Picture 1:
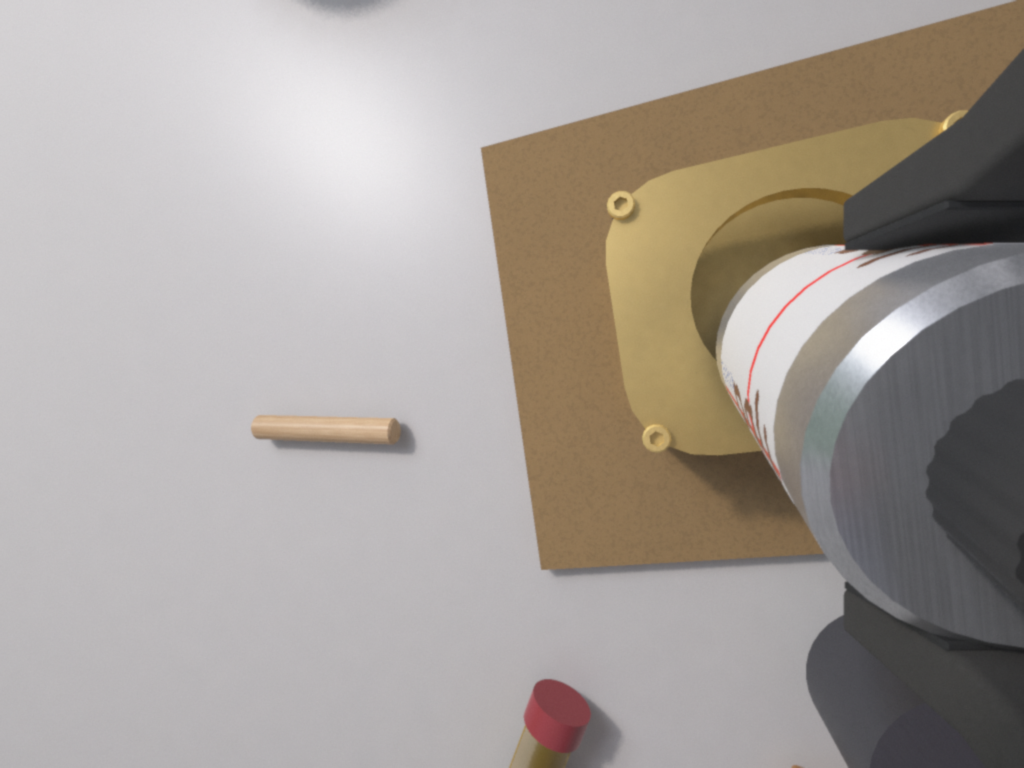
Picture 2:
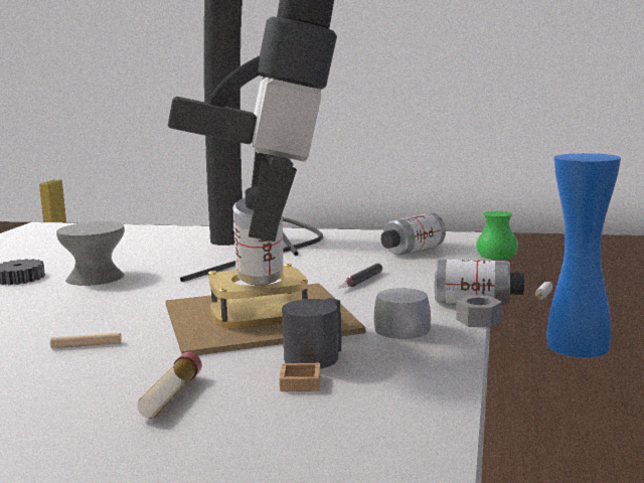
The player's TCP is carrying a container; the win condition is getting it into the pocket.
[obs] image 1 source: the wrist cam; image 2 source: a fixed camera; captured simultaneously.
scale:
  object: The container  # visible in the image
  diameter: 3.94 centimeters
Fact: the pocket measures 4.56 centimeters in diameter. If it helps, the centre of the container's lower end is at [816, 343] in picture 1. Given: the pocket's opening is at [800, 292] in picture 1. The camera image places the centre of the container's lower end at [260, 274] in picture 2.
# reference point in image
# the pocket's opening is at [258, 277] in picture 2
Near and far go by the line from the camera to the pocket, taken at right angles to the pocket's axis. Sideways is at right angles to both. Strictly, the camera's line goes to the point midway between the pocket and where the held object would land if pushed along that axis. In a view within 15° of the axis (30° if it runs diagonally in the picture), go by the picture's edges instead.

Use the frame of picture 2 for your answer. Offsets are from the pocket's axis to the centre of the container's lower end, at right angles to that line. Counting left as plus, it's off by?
-1.9 mm

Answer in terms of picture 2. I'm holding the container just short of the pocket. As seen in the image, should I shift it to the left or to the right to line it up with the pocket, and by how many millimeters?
To the left, 1.9 mm

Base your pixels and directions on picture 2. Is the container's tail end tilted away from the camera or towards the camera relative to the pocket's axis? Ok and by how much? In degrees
Towards, 15 degrees

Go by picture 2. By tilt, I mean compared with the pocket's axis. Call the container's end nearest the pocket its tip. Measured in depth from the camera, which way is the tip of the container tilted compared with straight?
Away from the camera

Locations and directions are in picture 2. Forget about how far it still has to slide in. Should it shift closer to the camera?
No

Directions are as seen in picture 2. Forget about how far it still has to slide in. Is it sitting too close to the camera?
Yes
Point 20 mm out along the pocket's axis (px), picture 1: [833, 272]
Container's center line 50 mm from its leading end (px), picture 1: [958, 422]
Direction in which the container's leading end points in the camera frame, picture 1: [0.24, -0.26, 0.94]
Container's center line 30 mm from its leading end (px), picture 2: [258, 243]
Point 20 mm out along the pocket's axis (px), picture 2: [256, 255]
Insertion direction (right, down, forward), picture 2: [0.03, 0.97, 0.22]
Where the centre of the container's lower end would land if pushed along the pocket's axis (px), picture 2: [260, 281]
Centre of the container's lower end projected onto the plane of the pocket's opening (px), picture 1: [806, 345]
